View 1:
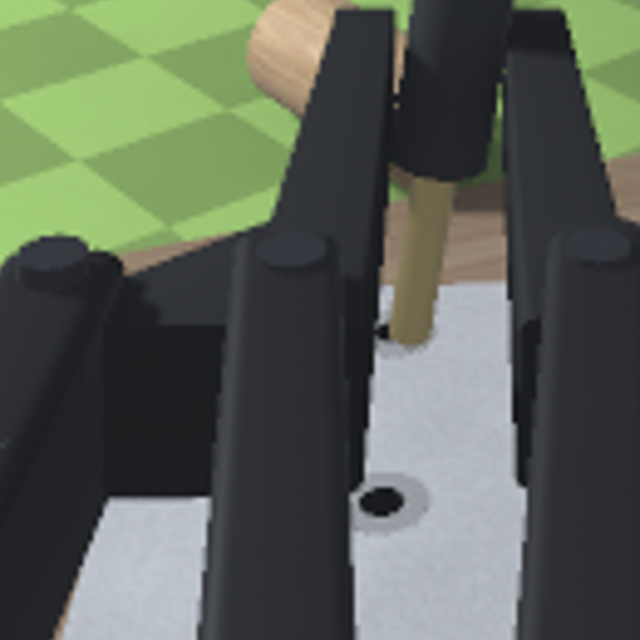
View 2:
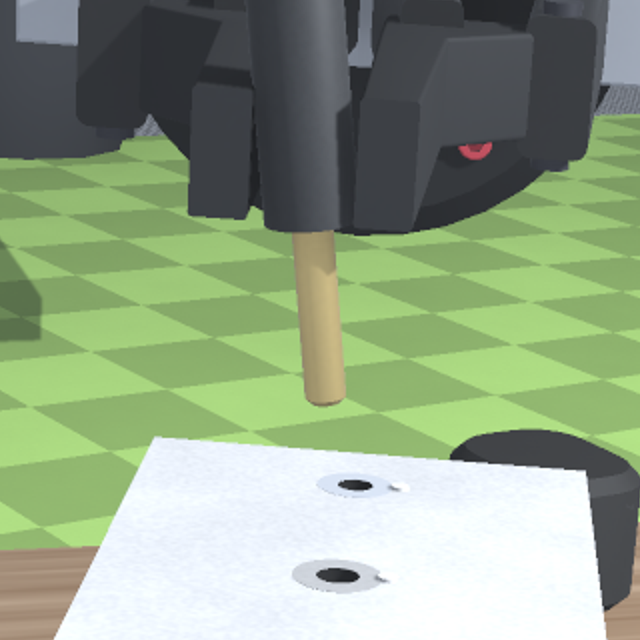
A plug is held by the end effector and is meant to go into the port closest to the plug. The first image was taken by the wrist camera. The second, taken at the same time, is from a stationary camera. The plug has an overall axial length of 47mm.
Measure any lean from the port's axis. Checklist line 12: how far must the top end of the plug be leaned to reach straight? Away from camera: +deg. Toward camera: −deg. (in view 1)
-2°
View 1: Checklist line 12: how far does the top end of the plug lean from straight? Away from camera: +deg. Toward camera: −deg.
2°
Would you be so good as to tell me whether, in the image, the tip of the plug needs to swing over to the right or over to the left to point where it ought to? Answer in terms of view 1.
It needs to swing 8° over to the right.
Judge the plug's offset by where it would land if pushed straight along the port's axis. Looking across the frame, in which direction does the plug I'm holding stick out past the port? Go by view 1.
To the right.
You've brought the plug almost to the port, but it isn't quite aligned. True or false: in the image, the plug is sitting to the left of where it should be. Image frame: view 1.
False
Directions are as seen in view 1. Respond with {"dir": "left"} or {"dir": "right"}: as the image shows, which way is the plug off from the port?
{"dir": "right"}
